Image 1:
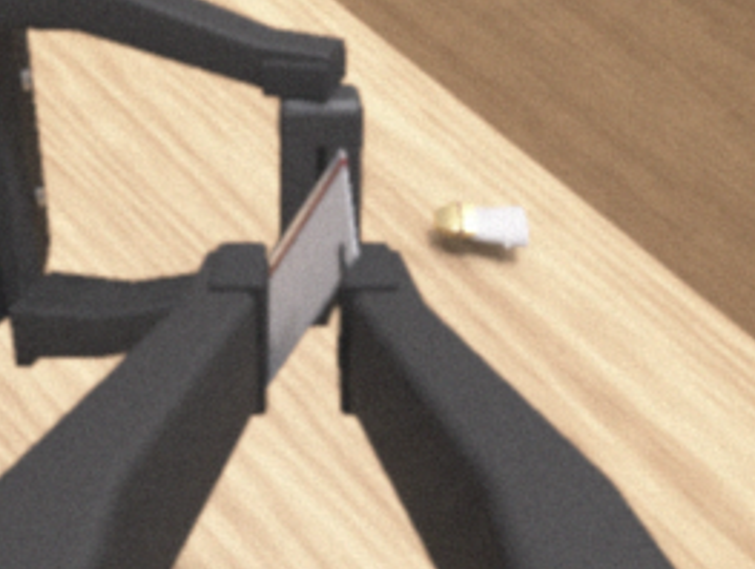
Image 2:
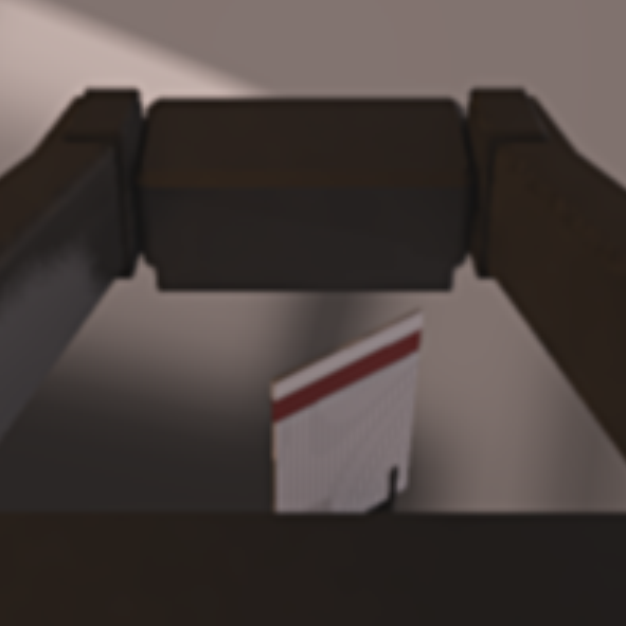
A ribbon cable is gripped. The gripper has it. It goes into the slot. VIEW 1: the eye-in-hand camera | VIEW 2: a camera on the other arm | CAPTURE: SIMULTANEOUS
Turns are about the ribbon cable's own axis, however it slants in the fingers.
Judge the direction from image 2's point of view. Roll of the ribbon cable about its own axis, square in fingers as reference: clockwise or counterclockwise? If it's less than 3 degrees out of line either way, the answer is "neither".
Counterclockwise
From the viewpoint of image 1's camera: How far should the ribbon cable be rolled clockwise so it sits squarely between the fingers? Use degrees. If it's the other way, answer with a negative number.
-31
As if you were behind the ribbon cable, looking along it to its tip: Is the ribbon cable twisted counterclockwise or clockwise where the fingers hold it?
Clockwise
